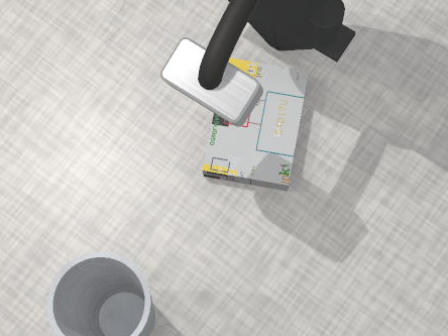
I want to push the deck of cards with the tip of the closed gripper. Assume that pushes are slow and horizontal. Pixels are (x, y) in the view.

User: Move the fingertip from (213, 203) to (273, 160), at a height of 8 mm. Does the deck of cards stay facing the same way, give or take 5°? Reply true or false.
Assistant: false
